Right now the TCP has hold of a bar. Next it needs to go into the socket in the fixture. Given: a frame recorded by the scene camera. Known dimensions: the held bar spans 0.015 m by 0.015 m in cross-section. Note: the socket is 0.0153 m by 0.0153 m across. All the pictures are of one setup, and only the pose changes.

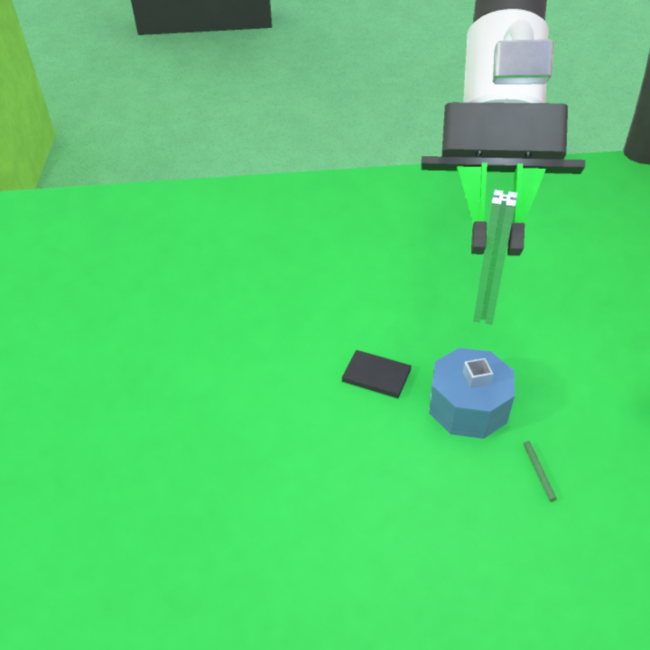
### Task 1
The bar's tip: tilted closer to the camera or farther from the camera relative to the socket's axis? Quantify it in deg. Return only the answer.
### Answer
Farther, 1 deg
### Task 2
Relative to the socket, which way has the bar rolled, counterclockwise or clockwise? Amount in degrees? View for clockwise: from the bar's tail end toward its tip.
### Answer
Clockwise, 29 deg
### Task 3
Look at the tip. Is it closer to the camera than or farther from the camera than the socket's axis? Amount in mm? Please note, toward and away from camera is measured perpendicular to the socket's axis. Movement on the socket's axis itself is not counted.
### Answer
Farther, 6 mm
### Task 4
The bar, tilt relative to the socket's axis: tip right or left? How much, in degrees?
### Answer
Right, 1 deg
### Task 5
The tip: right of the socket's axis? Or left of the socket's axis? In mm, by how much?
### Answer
Left, 4 mm
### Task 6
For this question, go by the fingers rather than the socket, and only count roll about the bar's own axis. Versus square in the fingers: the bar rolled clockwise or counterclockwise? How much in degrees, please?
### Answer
Clockwise, 8 deg
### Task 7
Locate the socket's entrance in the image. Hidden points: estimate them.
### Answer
(479, 367)
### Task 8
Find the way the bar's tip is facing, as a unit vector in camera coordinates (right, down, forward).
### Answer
[0.04, 0.71, 0.71]
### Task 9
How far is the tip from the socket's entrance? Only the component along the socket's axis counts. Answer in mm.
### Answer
52 mm

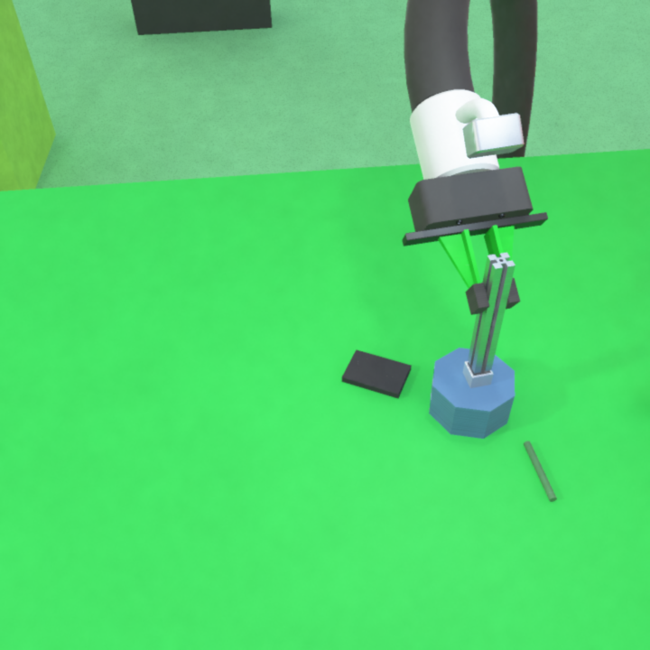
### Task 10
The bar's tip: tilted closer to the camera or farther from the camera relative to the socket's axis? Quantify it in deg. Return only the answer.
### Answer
0 deg
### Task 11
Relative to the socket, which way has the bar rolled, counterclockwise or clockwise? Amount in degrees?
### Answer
0 deg
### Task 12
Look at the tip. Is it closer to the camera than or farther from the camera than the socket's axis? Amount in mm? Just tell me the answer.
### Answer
0 mm
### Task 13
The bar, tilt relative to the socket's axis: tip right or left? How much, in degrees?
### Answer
0 deg
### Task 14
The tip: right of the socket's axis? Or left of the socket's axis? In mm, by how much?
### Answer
0 mm
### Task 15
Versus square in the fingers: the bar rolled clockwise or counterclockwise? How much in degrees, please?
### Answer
0 deg
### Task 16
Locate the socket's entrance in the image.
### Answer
(479, 367)
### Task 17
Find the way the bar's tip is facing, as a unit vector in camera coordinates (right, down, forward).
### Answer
[0.02, 0.71, 0.70]
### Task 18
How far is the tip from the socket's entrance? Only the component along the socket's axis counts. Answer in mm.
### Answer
3 mm

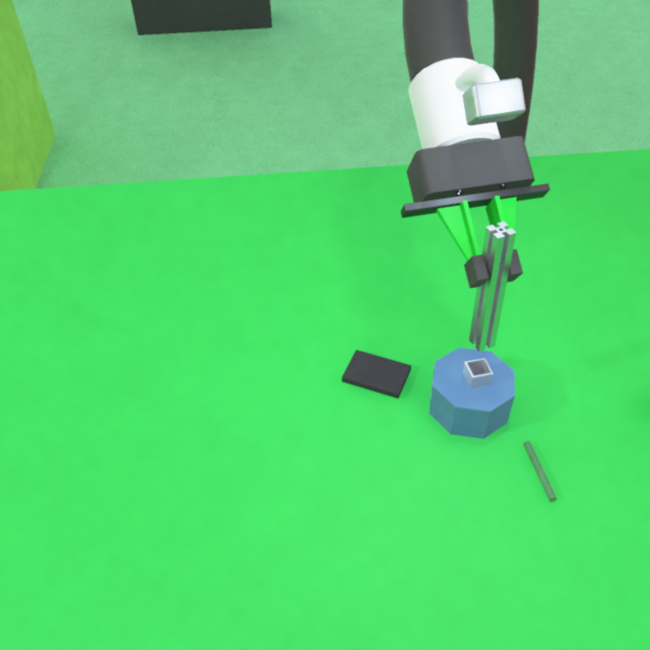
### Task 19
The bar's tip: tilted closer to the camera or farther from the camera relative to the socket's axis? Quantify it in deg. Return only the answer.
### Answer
Closer, 1 deg
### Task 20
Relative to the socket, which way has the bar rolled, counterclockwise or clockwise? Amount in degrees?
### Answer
Counterclockwise, 11 deg
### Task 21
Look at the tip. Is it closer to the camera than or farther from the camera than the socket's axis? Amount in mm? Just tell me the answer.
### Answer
Farther, 3 mm
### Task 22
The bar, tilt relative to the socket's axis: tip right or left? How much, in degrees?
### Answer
Right, 1 deg
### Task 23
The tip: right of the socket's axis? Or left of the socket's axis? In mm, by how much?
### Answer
Left, 2 mm
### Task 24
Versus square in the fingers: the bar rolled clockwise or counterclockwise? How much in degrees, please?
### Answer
Counterclockwise, 11 deg
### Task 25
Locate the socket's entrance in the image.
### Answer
(479, 367)
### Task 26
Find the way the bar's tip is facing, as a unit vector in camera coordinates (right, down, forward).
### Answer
[0.04, 0.73, 0.69]
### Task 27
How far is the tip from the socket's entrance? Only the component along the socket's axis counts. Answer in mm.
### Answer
26 mm

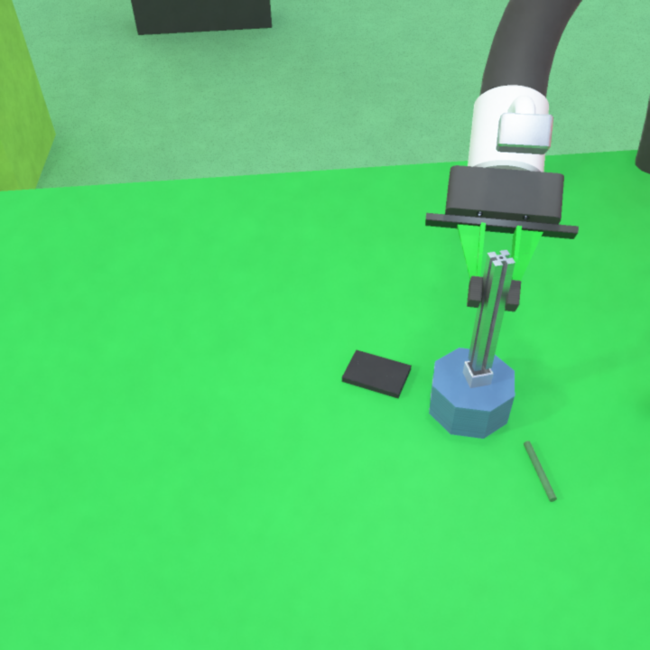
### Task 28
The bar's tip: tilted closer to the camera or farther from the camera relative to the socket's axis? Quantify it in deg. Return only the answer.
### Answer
0 deg
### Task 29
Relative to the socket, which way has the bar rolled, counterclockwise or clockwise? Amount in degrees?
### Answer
0 deg
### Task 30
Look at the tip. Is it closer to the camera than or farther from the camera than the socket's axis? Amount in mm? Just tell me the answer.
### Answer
0 mm
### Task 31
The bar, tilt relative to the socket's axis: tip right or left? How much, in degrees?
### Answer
0 deg
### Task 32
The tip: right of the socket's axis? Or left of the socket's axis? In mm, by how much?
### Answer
0 mm
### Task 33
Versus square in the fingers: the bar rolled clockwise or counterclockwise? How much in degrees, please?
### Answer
Counterclockwise, 23 deg
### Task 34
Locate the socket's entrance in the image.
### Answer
(479, 367)
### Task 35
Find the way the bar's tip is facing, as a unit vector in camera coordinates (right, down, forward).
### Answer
[0.02, 0.71, 0.70]
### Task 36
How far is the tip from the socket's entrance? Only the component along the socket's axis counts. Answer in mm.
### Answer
5 mm

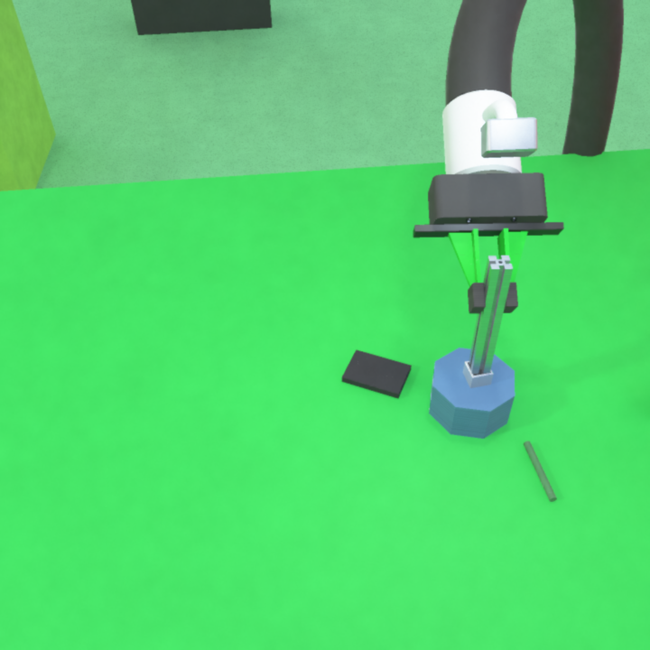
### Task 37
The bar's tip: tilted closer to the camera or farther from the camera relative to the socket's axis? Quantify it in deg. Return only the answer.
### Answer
0 deg
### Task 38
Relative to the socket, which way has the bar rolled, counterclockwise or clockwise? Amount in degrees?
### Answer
Clockwise, 12 deg
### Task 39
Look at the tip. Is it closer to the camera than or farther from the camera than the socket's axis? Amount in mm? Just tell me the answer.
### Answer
0 mm
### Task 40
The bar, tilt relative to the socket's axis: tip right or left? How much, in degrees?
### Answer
0 deg
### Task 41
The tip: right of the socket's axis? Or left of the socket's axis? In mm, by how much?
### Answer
0 mm
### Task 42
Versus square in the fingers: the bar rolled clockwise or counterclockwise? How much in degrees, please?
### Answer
0 deg
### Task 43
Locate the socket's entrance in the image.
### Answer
(479, 367)
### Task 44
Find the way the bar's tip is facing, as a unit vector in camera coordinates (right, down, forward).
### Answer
[0.02, 0.71, 0.70]
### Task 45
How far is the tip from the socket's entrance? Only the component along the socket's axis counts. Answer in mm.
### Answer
1 mm

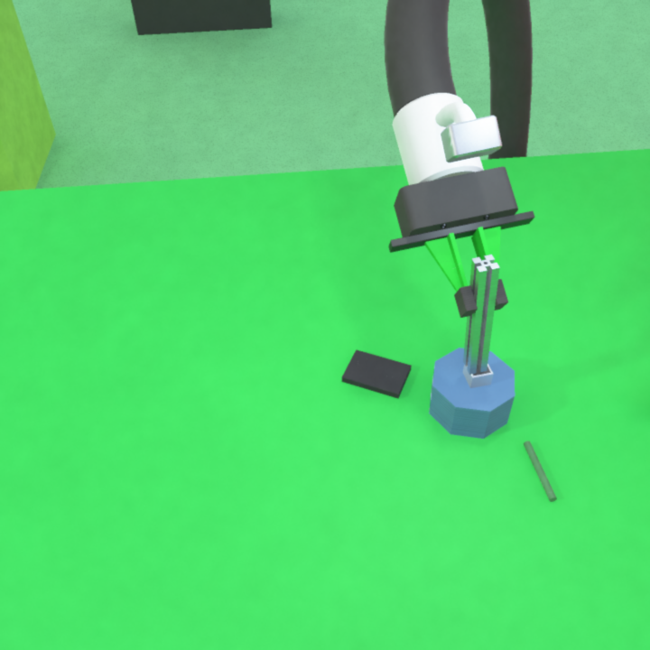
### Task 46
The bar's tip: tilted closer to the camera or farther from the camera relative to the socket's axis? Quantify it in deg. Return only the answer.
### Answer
Farther, 2 deg
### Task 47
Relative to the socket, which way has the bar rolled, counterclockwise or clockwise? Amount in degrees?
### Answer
0 deg
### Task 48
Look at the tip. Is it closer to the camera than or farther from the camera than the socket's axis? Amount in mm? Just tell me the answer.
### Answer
Closer, 2 mm
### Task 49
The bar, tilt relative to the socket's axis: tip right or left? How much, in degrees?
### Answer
Right, 3 deg
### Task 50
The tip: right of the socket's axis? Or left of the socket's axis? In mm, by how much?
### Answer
Left, 3 mm
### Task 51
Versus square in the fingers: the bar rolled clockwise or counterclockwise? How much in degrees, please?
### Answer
0 deg
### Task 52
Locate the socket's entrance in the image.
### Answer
(479, 367)
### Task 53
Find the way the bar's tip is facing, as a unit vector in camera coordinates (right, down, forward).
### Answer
[0.09, 0.70, 0.71]
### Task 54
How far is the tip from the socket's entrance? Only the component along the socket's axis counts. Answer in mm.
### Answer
2 mm
